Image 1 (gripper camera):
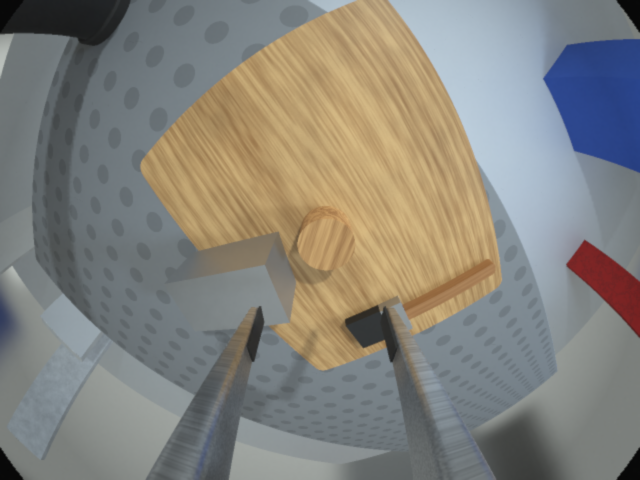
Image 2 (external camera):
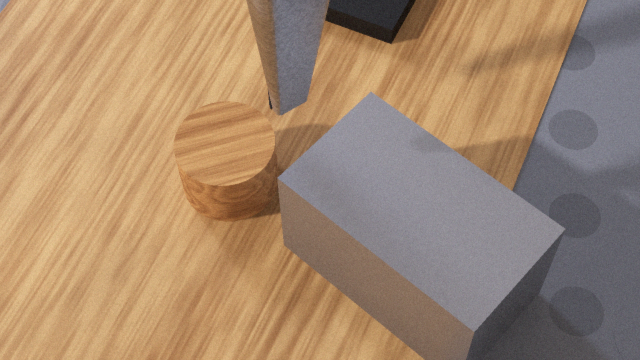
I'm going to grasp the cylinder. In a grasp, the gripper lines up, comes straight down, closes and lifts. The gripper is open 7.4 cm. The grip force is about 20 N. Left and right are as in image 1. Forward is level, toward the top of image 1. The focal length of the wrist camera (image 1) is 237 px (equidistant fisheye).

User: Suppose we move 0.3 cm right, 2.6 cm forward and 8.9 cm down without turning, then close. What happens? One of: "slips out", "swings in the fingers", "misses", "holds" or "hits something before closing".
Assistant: holds

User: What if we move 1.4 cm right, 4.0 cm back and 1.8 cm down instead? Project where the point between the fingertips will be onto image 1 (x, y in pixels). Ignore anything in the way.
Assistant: (340, 336)

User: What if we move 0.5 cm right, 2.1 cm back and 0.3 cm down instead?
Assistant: (329, 335)

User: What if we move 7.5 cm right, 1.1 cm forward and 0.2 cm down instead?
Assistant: (438, 295)

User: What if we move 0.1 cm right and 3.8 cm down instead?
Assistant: (323, 280)

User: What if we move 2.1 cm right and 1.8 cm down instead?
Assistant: (353, 297)

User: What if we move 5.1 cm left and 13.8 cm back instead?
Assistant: (271, 405)

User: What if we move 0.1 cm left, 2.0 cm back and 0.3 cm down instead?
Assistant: (321, 333)

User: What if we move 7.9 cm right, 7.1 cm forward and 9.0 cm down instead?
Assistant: (413, 174)
